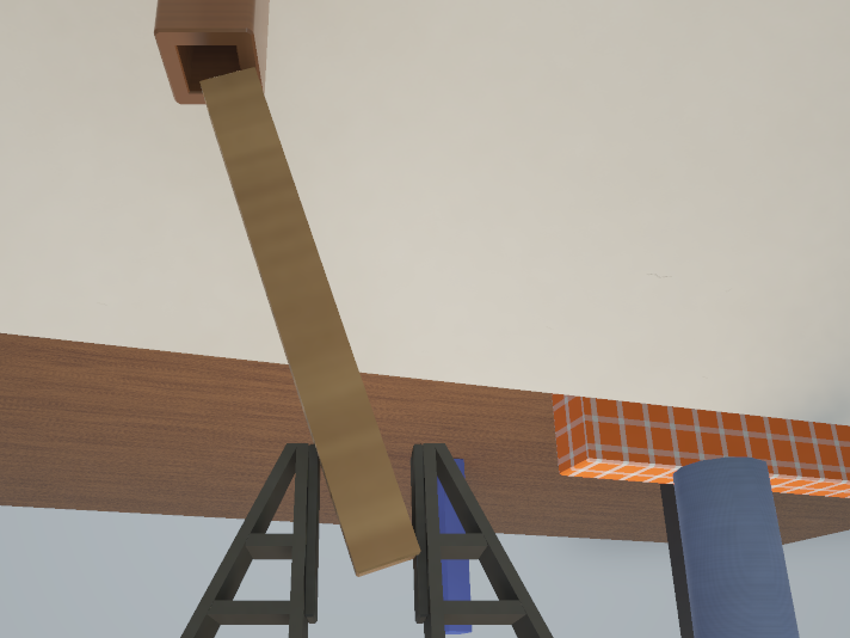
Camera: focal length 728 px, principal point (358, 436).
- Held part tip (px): (231, 92)
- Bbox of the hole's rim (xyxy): [176, 46, 244, 92]
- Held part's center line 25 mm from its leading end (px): (277, 232)
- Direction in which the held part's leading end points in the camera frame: [-0.31, -0.92, 0.23]
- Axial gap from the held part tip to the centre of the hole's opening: 2.6 mm
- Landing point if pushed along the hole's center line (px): (232, 79)
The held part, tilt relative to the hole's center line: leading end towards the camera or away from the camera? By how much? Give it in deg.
0.6 degrees towards
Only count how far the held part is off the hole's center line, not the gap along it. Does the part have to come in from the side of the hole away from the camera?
Yes
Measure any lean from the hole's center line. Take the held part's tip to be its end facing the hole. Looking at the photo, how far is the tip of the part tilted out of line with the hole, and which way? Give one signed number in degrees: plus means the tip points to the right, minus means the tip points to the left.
-18.7°
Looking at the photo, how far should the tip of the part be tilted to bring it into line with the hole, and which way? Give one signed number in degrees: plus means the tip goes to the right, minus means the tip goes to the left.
18.7°
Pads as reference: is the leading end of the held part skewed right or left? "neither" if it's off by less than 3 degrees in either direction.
Left
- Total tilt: 18.7 degrees
